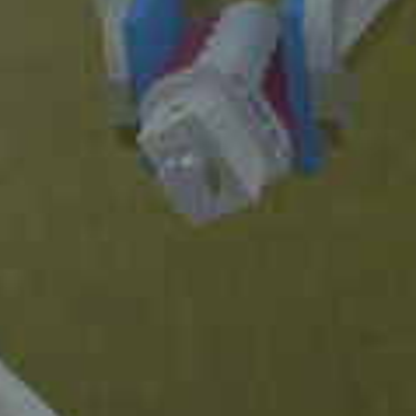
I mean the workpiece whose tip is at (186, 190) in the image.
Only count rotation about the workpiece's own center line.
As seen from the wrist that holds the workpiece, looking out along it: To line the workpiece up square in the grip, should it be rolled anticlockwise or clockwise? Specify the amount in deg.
24.5° anticlockwise
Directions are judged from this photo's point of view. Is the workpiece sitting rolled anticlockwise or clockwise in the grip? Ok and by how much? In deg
24.5° anticlockwise
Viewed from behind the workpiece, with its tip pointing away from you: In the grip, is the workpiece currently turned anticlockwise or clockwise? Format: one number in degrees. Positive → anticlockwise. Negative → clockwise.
-24.5
